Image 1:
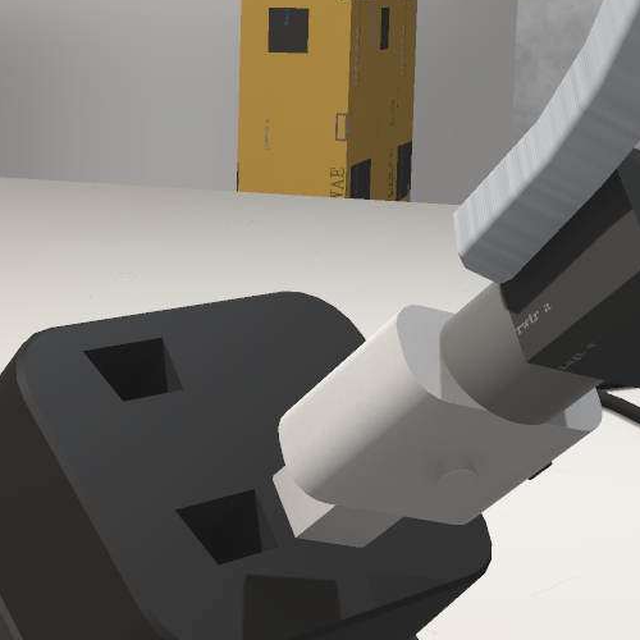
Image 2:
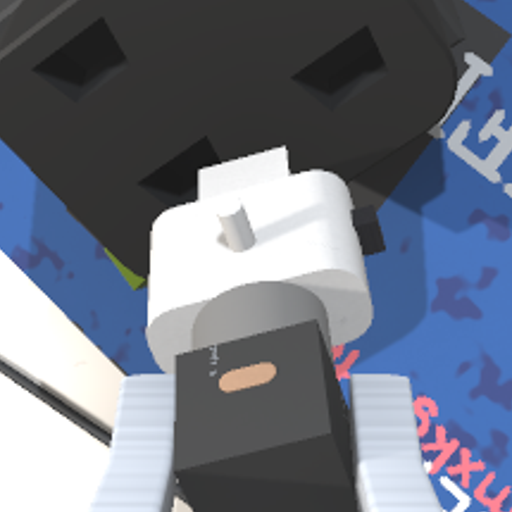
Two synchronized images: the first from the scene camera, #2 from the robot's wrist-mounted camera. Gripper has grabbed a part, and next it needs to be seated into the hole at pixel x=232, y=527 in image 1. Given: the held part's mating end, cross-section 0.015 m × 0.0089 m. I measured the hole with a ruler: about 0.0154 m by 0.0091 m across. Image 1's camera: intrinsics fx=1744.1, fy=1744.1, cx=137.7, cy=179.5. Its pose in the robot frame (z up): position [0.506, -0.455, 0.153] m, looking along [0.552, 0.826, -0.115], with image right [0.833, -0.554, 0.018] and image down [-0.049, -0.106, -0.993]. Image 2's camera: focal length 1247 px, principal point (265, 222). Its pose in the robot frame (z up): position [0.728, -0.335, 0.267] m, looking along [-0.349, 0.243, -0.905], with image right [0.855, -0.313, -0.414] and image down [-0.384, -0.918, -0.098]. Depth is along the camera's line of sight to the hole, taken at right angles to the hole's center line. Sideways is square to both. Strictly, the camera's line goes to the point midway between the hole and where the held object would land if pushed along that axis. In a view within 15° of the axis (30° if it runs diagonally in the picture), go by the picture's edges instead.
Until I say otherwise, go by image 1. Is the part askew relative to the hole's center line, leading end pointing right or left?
Left

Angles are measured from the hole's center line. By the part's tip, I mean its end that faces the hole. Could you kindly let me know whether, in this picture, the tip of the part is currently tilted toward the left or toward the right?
The tip is tilted toward the left.

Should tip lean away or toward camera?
toward

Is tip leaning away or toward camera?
away

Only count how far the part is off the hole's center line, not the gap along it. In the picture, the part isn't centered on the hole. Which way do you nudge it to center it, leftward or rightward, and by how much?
Leftward, 7.4 mm

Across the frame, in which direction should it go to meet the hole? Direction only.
left

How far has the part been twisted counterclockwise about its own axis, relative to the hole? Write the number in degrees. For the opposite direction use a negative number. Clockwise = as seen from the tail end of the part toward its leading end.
-20.6

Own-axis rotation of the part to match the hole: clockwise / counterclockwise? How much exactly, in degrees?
Counterclockwise, 20.6°

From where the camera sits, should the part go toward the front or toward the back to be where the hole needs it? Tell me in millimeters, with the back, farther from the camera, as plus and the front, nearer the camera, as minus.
-8.3 mm

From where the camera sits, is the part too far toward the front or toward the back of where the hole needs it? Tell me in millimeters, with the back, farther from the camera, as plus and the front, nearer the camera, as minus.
+8.3 mm

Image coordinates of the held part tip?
(321, 514)

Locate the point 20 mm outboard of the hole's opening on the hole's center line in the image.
(310, 443)

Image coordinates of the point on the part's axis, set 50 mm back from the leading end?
(564, 317)

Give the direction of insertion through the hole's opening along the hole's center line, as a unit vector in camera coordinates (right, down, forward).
[-0.47, 0.66, 0.59]

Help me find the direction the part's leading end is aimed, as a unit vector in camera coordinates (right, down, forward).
[-0.51, 0.59, 0.63]

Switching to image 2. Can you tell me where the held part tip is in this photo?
(249, 178)

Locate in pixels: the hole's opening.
(187, 178)

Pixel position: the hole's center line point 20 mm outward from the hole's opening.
(181, 239)

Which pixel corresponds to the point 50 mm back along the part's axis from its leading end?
(263, 381)

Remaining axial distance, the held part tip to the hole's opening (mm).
5.6 mm

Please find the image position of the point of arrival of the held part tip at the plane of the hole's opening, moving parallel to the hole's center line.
(249, 162)

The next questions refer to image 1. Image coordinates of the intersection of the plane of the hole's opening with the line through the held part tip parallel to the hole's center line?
(299, 536)
